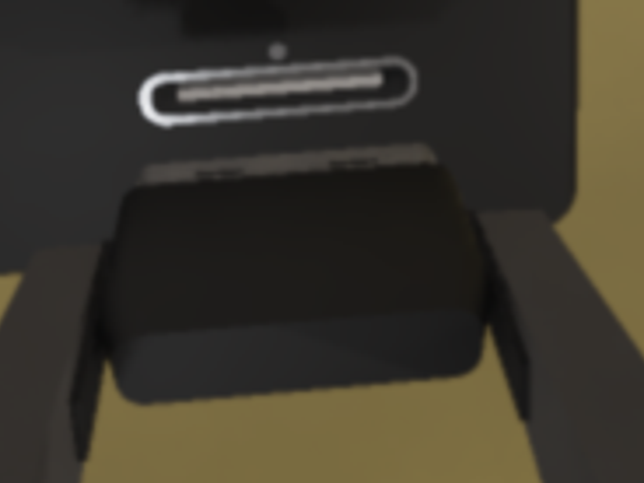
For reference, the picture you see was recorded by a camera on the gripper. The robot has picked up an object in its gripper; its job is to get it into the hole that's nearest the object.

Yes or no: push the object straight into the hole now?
Yes. It's lined up and straight, so guide it straight in.

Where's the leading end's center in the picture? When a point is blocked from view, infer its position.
[286, 170]

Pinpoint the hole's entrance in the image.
[280, 90]

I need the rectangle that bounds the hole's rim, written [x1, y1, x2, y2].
[149, 64, 409, 116]

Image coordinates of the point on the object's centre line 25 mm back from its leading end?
[297, 321]

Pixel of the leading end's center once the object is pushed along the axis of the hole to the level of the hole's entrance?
[281, 92]

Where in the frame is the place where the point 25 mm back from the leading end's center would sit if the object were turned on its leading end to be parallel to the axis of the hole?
[297, 321]
